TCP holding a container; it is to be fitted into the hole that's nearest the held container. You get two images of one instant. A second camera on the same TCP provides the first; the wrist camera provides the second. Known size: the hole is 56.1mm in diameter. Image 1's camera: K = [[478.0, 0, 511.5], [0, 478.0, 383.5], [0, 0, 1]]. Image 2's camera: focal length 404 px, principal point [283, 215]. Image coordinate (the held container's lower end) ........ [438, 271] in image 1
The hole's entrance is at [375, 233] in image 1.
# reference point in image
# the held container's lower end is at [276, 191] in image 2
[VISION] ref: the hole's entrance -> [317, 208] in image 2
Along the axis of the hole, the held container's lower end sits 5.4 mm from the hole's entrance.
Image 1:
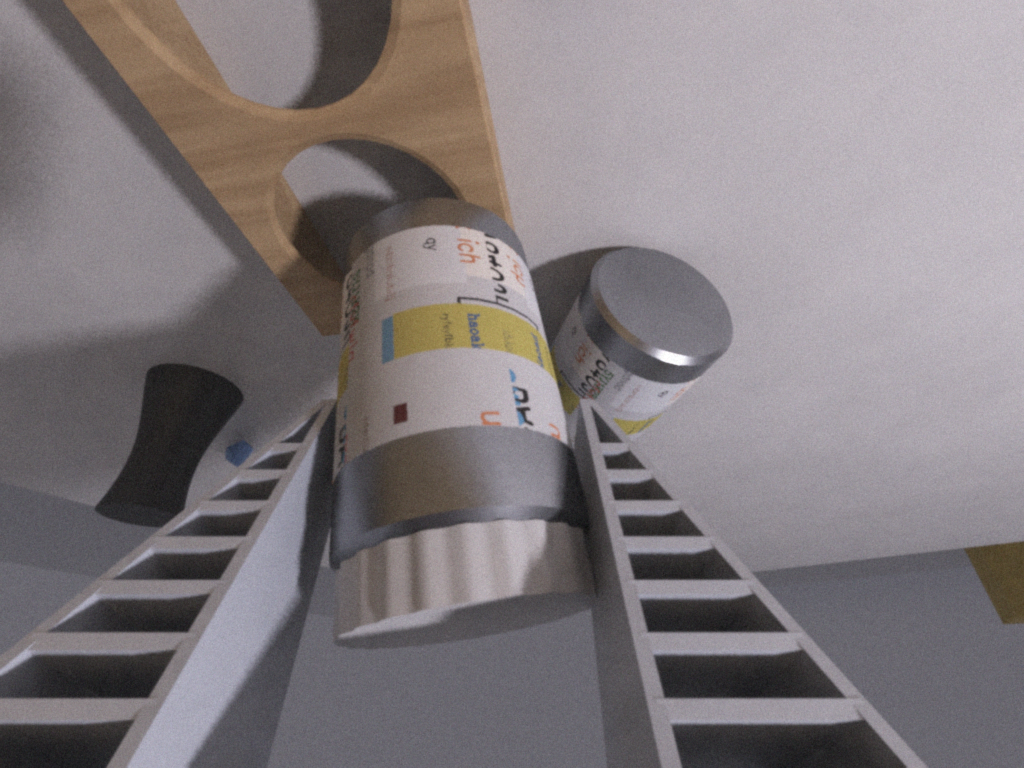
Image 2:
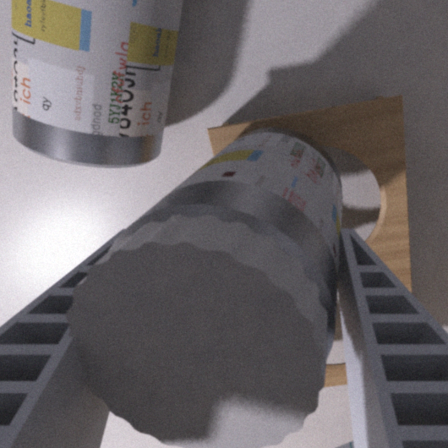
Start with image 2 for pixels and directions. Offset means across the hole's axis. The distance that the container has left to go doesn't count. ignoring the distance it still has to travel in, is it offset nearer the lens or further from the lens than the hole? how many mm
nearer the lens, 12 mm
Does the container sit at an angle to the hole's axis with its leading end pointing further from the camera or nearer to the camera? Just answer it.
Further
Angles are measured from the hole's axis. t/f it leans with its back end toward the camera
true
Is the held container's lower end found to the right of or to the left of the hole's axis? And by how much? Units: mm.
Left, 17 mm
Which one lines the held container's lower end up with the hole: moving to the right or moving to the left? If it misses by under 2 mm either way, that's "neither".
Right
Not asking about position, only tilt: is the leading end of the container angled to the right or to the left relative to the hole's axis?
Right
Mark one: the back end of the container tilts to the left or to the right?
left
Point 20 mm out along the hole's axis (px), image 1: [363, 280]
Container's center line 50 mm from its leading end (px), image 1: [451, 409]
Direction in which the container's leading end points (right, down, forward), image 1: [-0.15, -0.83, 0.54]
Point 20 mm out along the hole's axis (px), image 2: [321, 228]
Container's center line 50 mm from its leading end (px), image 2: [249, 246]
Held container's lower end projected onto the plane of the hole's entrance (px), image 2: [276, 187]
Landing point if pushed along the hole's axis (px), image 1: [439, 259]
